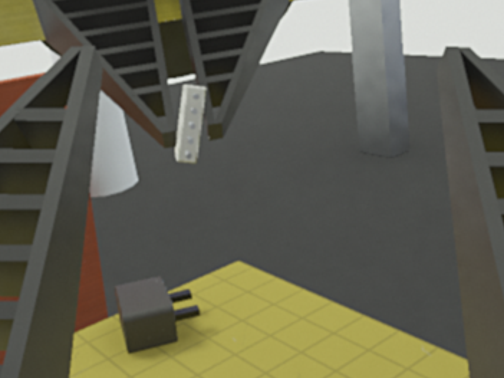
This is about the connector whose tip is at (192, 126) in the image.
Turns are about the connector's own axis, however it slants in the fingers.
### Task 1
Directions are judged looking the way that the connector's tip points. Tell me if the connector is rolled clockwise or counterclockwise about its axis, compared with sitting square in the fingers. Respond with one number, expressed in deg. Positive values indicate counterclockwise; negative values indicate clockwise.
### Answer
17
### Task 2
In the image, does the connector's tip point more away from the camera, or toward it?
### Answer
Toward
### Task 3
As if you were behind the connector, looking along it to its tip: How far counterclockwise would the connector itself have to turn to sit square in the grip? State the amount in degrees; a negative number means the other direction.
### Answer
-17
